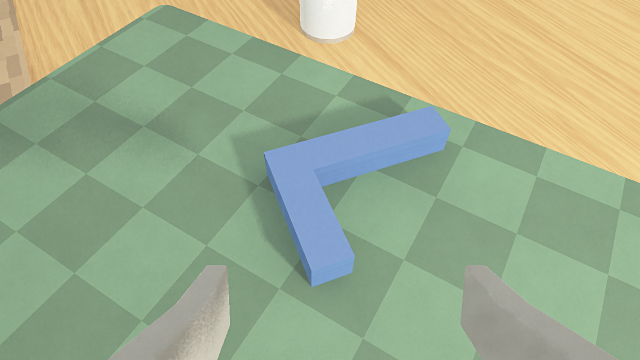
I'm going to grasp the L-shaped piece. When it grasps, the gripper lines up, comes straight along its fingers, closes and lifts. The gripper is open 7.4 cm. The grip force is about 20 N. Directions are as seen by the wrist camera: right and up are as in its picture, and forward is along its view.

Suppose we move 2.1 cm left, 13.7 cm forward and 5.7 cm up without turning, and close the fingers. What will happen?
It slips out as the fingers close.

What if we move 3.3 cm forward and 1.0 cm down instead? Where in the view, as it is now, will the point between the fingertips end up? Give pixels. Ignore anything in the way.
[340, 299]

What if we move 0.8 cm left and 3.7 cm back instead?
[319, 342]

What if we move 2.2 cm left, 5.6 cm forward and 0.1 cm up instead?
[288, 259]
